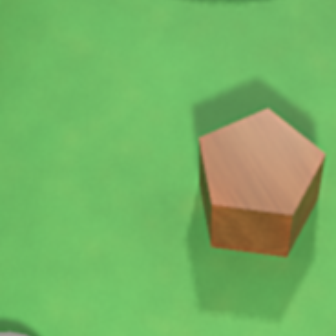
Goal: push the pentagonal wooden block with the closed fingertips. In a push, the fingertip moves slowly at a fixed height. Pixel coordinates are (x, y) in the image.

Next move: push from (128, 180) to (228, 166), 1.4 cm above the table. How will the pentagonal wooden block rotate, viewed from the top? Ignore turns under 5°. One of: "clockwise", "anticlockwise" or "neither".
clockwise
